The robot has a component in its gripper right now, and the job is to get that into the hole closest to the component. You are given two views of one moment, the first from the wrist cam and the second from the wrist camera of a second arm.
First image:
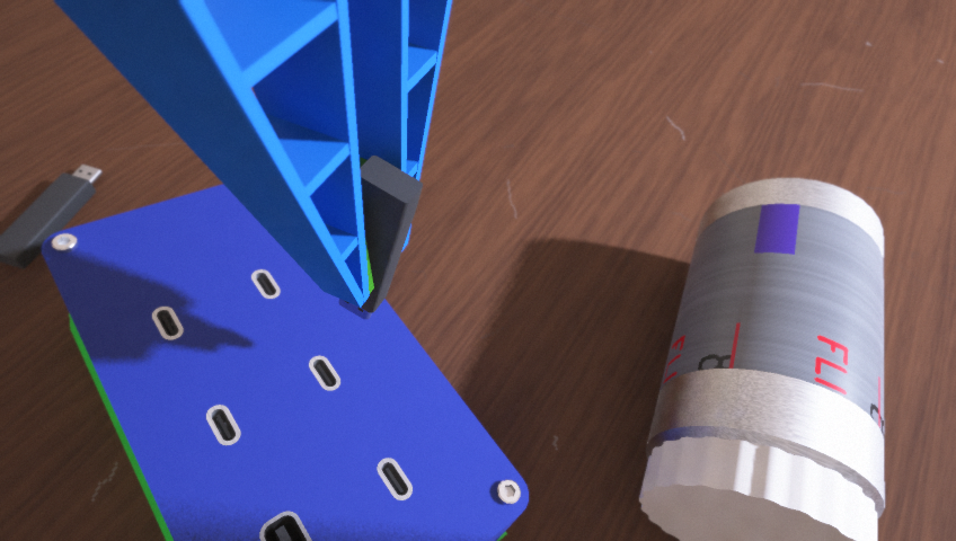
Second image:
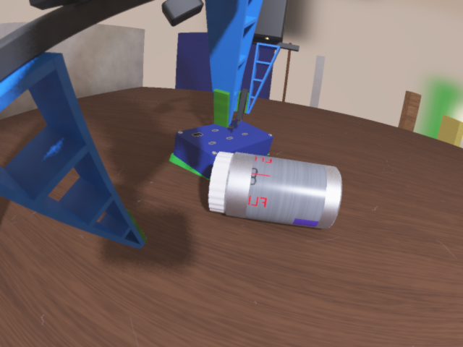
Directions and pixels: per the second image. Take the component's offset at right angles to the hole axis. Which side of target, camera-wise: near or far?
Near.

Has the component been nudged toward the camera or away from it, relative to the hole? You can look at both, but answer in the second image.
Toward it

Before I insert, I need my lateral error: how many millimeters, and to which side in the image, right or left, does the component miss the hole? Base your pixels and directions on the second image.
6 mm, right

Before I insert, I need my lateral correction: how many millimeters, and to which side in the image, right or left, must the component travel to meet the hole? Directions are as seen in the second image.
6 mm, left

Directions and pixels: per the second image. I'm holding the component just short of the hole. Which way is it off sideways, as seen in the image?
Right.

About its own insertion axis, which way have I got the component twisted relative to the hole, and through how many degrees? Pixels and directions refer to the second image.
Counterclockwise, through 27 degrees.

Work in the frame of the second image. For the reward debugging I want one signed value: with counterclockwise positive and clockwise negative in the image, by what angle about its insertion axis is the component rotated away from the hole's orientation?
27°

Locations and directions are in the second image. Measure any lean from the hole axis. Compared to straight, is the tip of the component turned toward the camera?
No

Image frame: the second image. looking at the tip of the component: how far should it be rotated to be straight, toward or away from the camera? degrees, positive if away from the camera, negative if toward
-5°

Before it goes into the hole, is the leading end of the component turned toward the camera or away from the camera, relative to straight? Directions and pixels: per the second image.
away
